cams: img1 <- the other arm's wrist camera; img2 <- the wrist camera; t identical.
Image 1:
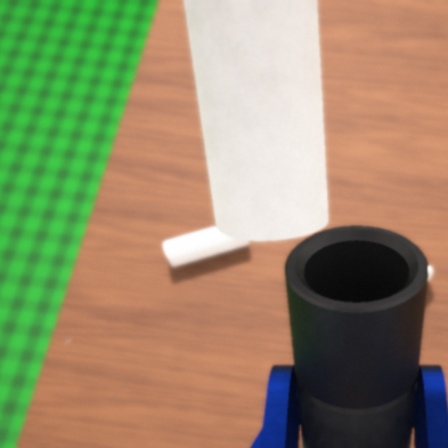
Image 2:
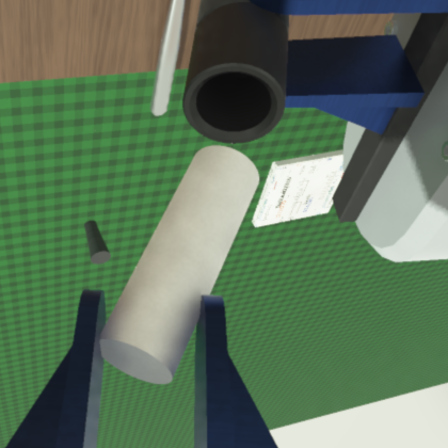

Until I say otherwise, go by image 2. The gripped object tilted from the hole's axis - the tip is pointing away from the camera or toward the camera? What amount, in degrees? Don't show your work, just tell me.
toward, 1°
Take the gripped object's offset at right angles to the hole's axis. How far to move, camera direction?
10.8 mm toward the camera.
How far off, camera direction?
10.8 mm too far from the camera.
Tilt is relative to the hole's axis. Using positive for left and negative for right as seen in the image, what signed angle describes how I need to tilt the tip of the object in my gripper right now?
15°
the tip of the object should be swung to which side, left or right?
left
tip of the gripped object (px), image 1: (272, 222)
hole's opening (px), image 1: (356, 263)
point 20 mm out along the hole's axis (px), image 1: (356, 120)
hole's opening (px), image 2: (232, 107)
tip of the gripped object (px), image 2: (225, 172)
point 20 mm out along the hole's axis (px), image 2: (223, 185)
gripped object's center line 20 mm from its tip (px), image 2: (189, 246)
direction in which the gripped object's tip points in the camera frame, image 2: [0.41, -0.79, 0.45]
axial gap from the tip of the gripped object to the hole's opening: 6.9 mm
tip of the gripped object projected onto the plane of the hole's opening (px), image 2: (228, 147)
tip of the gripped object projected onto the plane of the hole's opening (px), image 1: (277, 266)
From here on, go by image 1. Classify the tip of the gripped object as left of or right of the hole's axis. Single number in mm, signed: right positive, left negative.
-10.8
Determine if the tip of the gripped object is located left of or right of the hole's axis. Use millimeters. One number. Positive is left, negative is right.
10.8
